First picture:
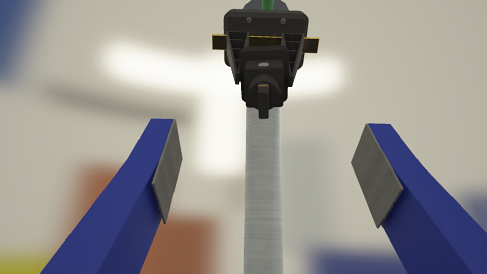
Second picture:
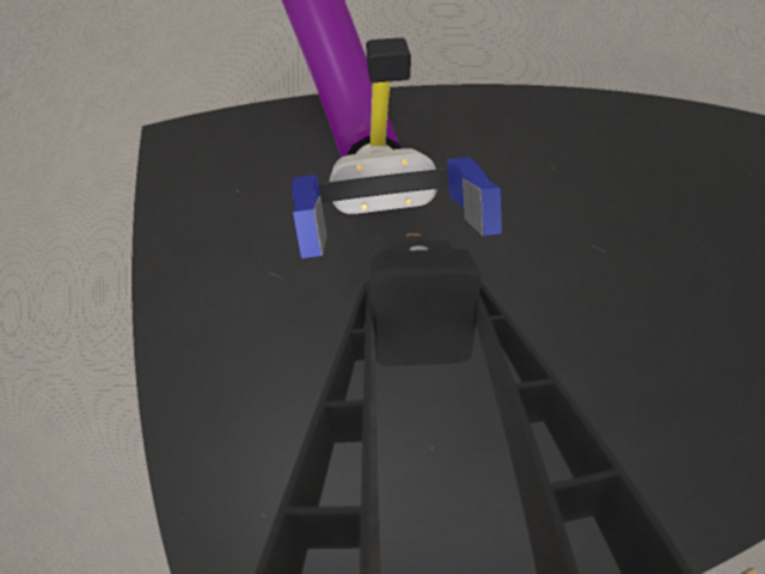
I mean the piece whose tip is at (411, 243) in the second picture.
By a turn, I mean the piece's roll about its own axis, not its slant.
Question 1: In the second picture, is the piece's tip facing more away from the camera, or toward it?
Away
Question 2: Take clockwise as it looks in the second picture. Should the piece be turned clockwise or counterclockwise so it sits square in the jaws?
Counterclockwise
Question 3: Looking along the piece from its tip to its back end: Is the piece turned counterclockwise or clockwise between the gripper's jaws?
Counterclockwise
